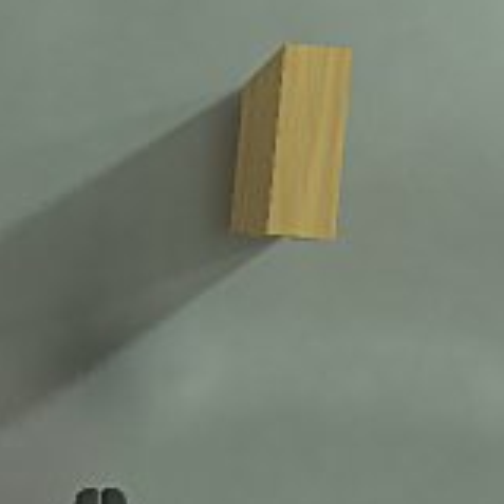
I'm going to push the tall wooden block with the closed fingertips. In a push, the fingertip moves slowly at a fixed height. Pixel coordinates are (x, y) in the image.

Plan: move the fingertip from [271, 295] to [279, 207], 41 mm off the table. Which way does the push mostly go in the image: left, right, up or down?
up

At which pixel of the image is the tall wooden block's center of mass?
[283, 153]

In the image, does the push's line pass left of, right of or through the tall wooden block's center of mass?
Through it

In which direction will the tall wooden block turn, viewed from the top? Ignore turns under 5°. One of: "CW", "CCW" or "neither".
neither
